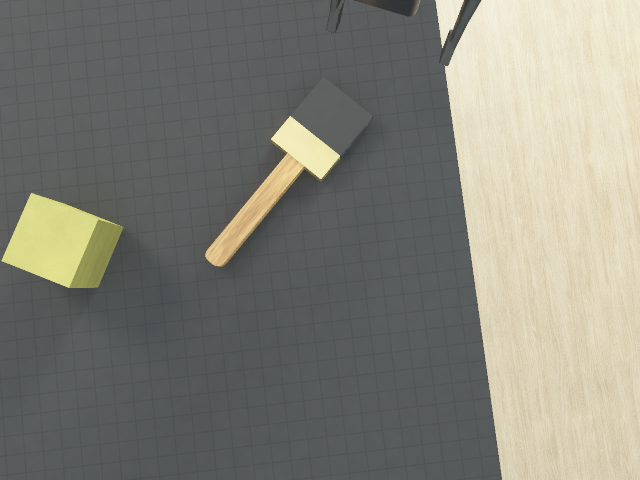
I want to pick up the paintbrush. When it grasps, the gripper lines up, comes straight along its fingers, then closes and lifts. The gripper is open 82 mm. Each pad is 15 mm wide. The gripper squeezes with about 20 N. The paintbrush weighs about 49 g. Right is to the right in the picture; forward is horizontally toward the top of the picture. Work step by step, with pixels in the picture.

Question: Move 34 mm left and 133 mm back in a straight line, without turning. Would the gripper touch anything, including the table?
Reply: Path of the gripper's tip: (388, 42) to (345, 213)
Height above the table: 64 mm to 64 mm
Nothing is in the way.
Answer: No.
